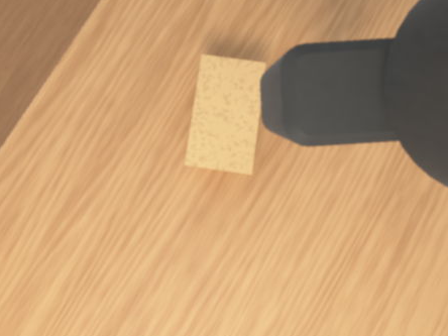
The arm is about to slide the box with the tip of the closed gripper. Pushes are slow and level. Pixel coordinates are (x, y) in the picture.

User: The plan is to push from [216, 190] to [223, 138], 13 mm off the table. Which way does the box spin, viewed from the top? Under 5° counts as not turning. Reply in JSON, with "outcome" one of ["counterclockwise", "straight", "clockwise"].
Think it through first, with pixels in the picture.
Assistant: In the picture, it goes mostly up.
The center of mass is at [226, 115].
The push's line passes through the center of mass.
Pushing up, through the center of mass, slides it with almost no turn.
Answer: {"outcome": "straight"}
